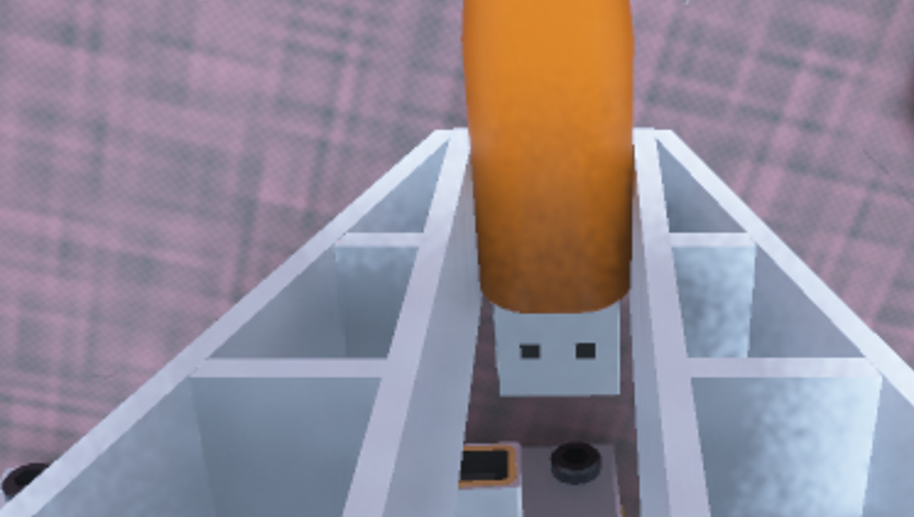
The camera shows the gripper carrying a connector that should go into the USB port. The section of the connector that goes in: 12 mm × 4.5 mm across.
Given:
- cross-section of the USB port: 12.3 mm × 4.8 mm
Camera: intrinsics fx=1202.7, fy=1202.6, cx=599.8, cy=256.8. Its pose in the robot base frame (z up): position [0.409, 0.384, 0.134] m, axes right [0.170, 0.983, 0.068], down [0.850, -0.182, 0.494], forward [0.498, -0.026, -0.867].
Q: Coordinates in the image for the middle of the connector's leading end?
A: [559, 383]
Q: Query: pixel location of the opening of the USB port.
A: [448, 467]
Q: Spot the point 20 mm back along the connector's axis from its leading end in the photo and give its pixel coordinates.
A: [553, 211]
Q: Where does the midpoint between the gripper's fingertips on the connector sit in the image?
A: [554, 212]
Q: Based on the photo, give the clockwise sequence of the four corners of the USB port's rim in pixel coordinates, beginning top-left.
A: [390, 454], [508, 449], [508, 479], [386, 484]
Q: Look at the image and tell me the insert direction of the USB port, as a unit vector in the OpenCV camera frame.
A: [-0.01, 0.87, 0.49]
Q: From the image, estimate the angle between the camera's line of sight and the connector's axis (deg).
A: 51
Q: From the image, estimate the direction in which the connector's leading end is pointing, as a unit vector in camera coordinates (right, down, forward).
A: [0.01, 0.84, 0.54]
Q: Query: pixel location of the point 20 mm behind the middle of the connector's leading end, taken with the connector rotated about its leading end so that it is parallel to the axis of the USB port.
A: [557, 205]
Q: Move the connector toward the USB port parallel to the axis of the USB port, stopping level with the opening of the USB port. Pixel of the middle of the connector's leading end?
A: [560, 459]
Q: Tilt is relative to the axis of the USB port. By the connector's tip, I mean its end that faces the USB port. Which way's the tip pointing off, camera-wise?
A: Away from the camera.
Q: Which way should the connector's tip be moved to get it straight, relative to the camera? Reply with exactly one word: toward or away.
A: toward
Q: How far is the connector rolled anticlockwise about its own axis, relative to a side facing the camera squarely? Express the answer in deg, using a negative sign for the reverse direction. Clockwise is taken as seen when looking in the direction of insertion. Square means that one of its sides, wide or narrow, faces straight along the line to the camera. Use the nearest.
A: -2
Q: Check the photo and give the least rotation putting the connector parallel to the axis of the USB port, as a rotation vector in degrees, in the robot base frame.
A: [-1, -3, -1]
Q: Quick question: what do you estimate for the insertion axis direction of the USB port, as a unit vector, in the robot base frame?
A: [0.98, -0.18, 0.00]
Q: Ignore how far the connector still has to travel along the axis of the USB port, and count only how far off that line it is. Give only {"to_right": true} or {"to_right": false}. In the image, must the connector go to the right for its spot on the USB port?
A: {"to_right": false}
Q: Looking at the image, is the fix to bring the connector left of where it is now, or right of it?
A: The fix is to bring it left.
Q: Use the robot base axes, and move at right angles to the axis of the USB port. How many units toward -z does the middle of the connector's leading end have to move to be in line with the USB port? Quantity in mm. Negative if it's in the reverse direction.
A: 0
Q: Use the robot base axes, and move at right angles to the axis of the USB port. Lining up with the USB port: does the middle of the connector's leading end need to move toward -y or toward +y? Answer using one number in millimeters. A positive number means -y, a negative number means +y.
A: 11
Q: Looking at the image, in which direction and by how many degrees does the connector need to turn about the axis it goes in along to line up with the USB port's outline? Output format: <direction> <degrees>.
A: counterclockwise 3
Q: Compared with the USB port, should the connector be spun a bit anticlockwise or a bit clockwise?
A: anticlockwise
